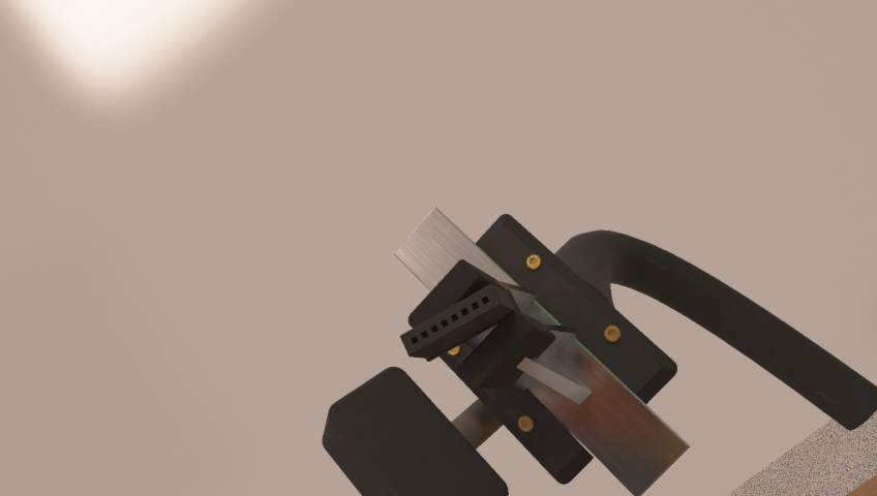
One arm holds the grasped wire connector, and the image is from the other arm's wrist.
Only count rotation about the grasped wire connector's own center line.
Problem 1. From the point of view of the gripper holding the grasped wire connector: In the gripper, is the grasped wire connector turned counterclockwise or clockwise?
Counterclockwise
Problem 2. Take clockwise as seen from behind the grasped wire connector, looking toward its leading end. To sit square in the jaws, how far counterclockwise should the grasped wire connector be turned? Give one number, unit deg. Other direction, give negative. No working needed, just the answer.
-18.0
